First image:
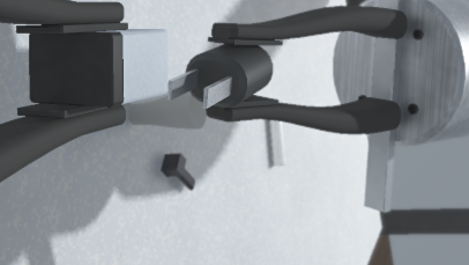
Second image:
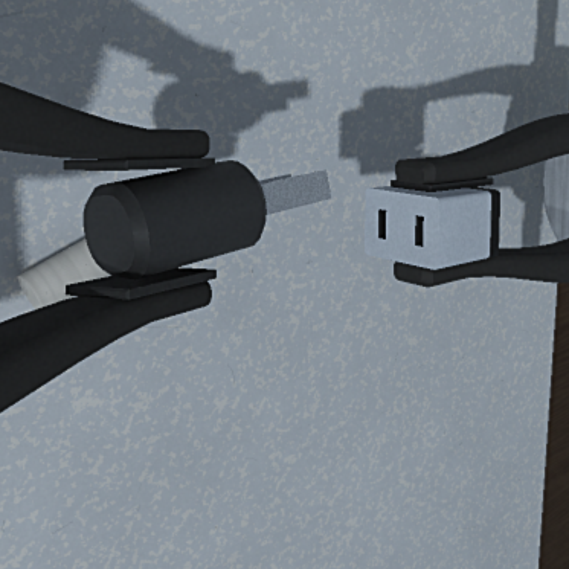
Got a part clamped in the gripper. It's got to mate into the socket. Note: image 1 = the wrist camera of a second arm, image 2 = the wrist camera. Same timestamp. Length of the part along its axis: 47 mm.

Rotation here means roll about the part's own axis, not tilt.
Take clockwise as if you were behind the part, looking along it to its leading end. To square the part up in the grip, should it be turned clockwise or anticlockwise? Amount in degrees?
Clockwise, 5°
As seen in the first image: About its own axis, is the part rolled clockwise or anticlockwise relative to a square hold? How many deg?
Clockwise, 5°
